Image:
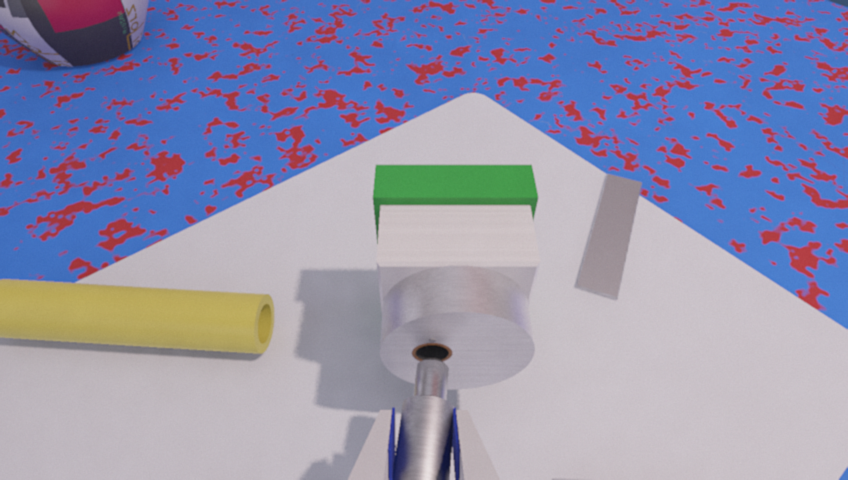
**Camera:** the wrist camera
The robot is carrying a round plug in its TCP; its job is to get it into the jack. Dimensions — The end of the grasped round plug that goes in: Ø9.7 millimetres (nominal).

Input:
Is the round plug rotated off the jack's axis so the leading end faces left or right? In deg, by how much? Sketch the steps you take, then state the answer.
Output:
Leading end at (433, 363)
30 mm back along its center line: (422, 464)
If it were straight, that would be at (434, 464)
The difference has a component of 12.2 px left
At about 3.74 px/mm, that's 12.2 / 3.74 = 3.3 mm
Its tail end leans asin(3.3 / 30) = 6° that way, so its leading end points right
Answer: Right, 6 deg
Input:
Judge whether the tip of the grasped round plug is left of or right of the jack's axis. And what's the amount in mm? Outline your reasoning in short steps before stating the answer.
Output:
Leading end at (433, 363), jack at (432, 353)
Gap along the axis ≈ 3.5 mm
Pushed straight in, it lands at (433, 353)
Its miss has a component of 1.1 px right
Scale that way ≈ 3.24 px/mm
Offset = 1.1 / 3.24 = 0.3 mm
Answer: Right, 0.3 mm
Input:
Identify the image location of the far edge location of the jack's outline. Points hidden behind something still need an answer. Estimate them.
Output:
(432, 361)
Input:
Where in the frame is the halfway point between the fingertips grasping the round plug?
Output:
(424, 427)
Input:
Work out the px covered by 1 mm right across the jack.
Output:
3.2
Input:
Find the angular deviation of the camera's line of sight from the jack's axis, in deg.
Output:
61 deg
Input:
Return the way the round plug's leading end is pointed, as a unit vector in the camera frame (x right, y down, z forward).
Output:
[0.11, -0.75, 0.66]
